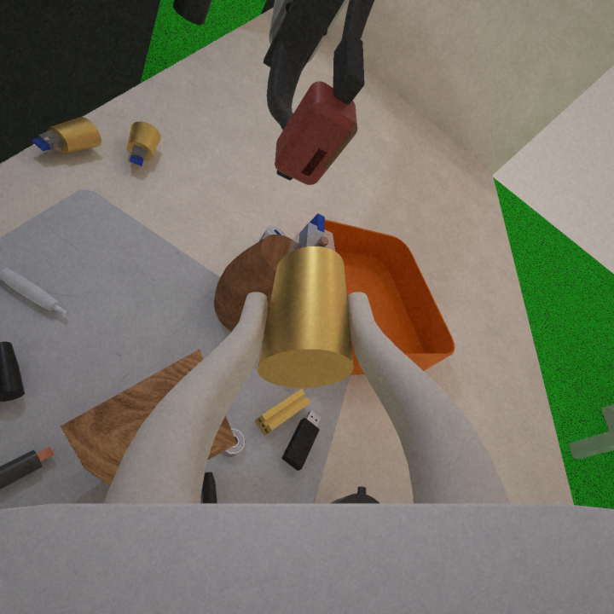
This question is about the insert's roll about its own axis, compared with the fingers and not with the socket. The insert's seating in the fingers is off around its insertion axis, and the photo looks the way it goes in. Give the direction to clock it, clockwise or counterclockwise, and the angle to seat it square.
counterclockwise, 32°
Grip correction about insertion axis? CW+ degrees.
-32°
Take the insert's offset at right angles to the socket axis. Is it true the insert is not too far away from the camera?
No
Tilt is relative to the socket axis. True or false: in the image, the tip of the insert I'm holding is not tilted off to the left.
True
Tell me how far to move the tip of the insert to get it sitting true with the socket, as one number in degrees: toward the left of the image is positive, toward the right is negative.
2°
